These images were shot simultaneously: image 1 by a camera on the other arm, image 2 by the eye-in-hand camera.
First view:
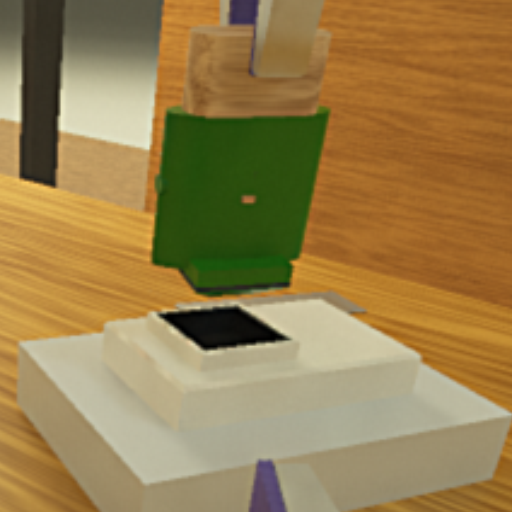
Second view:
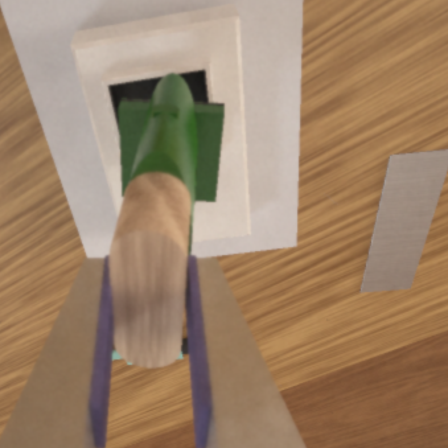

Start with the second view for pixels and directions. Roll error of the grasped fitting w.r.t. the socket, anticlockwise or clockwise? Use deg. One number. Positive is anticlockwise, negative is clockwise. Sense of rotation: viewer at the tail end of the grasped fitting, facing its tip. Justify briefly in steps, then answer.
Across its tip, its midline runs from (151, 137) to (193, 139)
Matched to the socket, that would run from (152, 140) to (193, 136)
So it's rolled about 10° clockwise
So: -10
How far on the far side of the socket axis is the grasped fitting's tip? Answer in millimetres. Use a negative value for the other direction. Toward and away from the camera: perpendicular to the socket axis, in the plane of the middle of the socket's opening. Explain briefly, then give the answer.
The second view: tip at (172, 138), socket at (163, 122)
The first view: tip at (222, 286), socket at (221, 326)
Let g be the gap along the axis, d the offset away from the second view's camera, and s the offset to the right in the second view
s ≈ 2.5 mm
In the second view it looks 4.8 mm out along the axis: 0.46 g + 0.89 d - 0.02 s = 4.8
In the first view it looks 11.3 mm out along the axis: 0.93 g + 0.17 d + 0.32 s = 11.3
Solving: g = 11.4 mm, d = -0.4 mm
So: -0.4
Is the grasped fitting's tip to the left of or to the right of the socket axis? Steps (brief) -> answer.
Tip at (172, 138), socket at (163, 122)
Gap along the axis ≈ 11.4 mm
Pushed straight in, it lands at (171, 120)
Its miss has a component of 8.1 px to the right
Scale that way ≈ 3.2 px/mm
Offset = 8.1 / 3.2 = 2.5 mm
So: Right
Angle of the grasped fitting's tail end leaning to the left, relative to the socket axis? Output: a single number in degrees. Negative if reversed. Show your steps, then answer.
Tip at (172, 138)
50 mm back along its center line: (156, 245)
If it were straight, that would be at (179, 252)
The difference has a component of 21.9 px to the left
At about 4.63 px/mm, that's 21.9 / 4.63 = 4.7 mm
Its tail end leans asin(4.7 / 50) = 5° that way, so its tip points to the right
So: +5
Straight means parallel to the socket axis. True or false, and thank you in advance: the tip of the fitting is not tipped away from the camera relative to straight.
False
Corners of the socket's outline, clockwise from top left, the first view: (157, 313), (236, 305), (288, 339), (205, 350)
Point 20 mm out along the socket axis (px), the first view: (231, 260)
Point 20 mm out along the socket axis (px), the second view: (164, 155)
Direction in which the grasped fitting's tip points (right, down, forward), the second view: [0.10, -0.62, 0.78]
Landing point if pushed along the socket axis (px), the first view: (217, 323)
